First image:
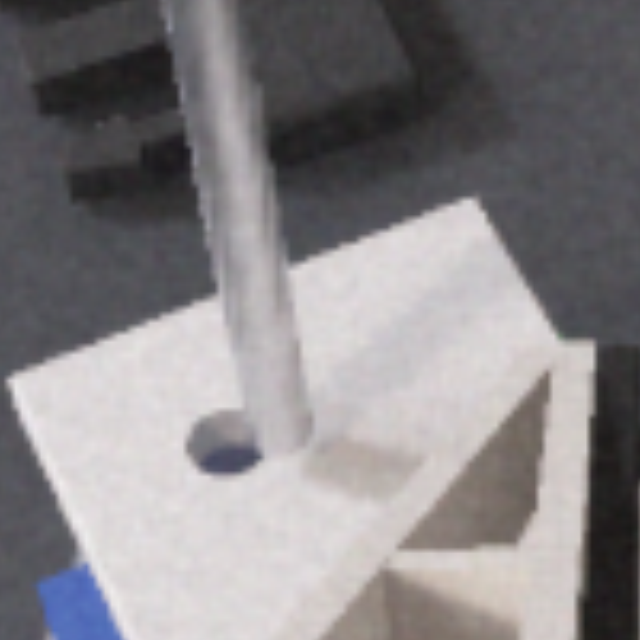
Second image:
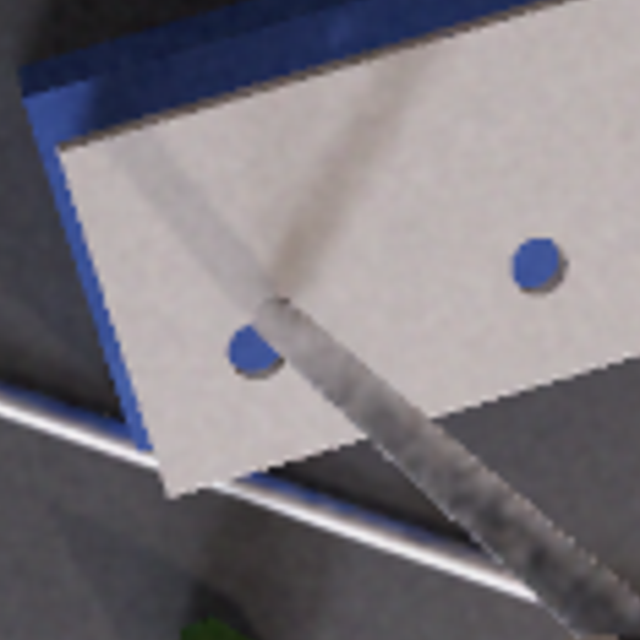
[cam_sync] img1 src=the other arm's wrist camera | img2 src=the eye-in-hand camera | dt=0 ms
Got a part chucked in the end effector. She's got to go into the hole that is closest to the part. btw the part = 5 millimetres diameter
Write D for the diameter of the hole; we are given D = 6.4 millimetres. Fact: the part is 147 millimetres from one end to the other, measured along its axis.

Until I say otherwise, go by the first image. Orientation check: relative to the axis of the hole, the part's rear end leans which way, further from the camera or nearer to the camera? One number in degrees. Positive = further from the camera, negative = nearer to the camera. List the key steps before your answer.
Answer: Leading end at [280, 427]
30 mm back along its center line: [238, 197]
If it were straight, that would be at [231, 160]
The difference has a component of 35.4 px nearer to the camera
At about 11.16 px/mm, that's 35.4 / 11.16 = 3.2 mm
Its rear end leans asin(3.2 / 30) = 6° that way, so its leading end points further from the camera
Answer: -6
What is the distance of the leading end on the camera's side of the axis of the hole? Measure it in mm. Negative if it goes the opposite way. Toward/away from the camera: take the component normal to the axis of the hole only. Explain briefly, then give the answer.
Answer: The first image: leading end at [280, 427], hole at [228, 442]
The second image: leading end at [276, 319], hole at [257, 351]
Let g be the gap along the axis, d the offset away from the first image's camera, and s the offset to the right in the first image
s ≈ 4.1 mm
In the first image it looks 0.3 mm out along the axis: 0.61 g + 0.8 d - 0.01 s = 0.3
In the second image it looks 3.4 mm across the axis (right is positive): -0.92 d + 0.39 s = 3.4
Solving: g = 3.1 mm, d = -2.0 mm
Answer: 2.0
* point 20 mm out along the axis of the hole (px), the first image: [193, 274]
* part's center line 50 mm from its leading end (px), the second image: [400, 431]
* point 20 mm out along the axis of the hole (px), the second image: [278, 394]
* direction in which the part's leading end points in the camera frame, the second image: [-0.26, -0.35, 0.90]
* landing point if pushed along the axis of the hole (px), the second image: [272, 313]
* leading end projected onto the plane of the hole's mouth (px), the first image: [285, 452]
